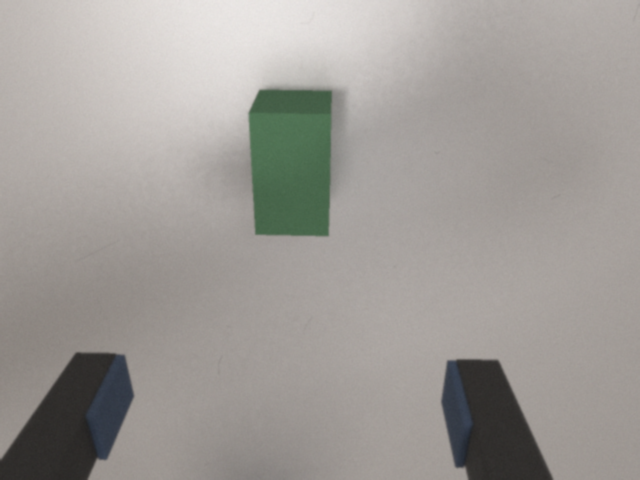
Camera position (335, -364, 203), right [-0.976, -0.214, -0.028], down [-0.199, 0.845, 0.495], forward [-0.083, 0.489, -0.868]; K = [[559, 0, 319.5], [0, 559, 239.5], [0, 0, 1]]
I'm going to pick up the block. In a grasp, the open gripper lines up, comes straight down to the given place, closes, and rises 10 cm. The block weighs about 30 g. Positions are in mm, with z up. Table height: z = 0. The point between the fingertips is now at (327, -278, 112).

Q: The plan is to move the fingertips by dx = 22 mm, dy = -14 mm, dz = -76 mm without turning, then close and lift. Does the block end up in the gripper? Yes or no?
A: No

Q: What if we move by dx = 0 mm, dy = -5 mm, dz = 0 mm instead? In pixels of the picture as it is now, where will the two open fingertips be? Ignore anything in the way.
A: (131, 358) and (450, 364)

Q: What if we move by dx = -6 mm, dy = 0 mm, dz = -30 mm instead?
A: (189, 297) and (446, 301)

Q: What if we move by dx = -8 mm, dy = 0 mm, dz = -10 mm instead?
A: (177, 351) and (469, 356)
